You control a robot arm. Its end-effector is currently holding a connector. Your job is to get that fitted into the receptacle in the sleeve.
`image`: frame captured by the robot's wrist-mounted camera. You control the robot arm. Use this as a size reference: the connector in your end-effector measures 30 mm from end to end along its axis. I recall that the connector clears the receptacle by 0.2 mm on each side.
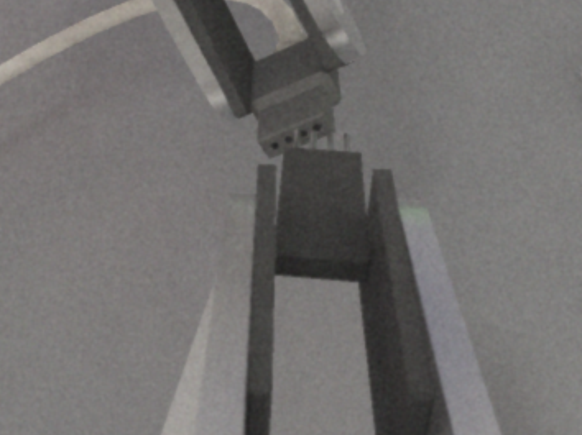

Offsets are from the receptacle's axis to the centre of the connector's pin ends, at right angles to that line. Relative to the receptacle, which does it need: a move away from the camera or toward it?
away
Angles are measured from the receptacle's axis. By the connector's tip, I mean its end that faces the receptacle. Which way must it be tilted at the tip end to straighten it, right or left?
left
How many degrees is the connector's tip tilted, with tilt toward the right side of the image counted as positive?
3°
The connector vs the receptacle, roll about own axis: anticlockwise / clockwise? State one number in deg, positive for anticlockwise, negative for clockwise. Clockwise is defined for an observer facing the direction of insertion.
-30
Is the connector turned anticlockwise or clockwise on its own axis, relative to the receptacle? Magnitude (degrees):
Clockwise, 30°
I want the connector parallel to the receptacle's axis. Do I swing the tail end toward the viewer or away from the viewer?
Away
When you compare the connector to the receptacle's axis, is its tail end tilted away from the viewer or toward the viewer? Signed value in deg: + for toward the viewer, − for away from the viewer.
+6
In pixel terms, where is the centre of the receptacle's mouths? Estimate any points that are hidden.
(296, 137)
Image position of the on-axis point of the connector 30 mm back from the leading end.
(320, 266)
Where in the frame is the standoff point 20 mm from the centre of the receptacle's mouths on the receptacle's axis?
(297, 228)
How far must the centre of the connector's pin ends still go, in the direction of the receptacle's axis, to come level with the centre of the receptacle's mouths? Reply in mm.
1.7 mm
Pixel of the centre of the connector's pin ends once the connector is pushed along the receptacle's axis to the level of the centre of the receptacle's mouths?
(321, 126)
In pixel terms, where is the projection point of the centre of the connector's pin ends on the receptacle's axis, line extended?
(296, 144)
